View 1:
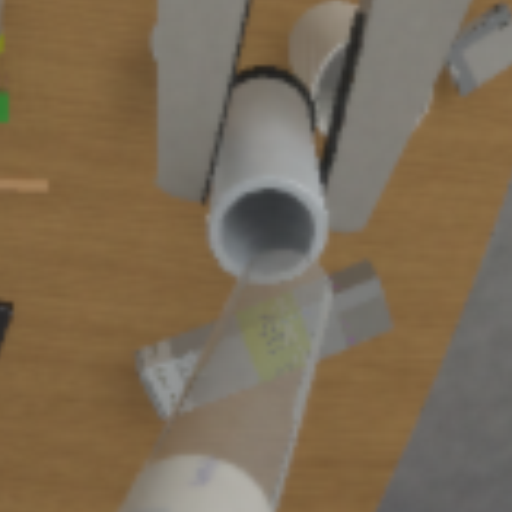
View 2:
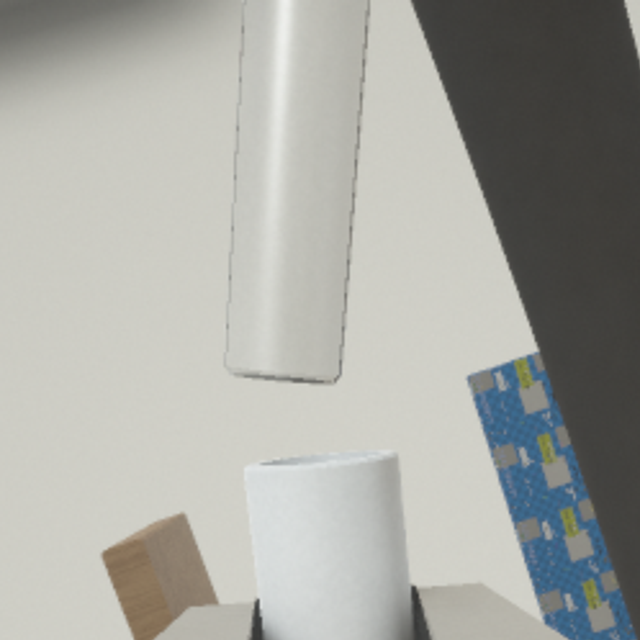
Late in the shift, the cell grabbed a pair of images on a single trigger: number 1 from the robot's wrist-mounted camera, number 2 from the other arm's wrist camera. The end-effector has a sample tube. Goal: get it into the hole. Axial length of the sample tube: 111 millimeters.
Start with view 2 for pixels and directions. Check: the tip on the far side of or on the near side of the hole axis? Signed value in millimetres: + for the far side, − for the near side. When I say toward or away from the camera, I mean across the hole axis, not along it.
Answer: 4
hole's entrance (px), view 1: [267, 232]
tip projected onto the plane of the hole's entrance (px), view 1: [283, 261]
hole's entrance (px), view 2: [320, 458]
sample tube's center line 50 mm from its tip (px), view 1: [210, 487]
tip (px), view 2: [282, 378]
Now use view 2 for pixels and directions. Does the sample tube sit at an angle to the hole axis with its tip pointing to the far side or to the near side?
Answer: far side
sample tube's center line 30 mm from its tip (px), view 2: [300, 102]
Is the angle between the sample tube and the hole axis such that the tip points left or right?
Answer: left
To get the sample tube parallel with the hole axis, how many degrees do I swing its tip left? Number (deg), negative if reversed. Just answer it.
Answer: -10
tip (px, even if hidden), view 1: [284, 291]
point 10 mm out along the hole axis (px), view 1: [268, 262]
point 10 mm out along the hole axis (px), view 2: [311, 370]
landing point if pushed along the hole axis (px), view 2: [291, 458]
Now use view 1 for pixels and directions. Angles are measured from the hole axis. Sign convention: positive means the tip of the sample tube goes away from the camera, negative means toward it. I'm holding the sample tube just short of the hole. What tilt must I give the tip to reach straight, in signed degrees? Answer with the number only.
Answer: -6
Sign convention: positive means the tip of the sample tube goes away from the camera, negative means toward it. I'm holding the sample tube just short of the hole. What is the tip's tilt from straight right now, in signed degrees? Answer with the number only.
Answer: 6
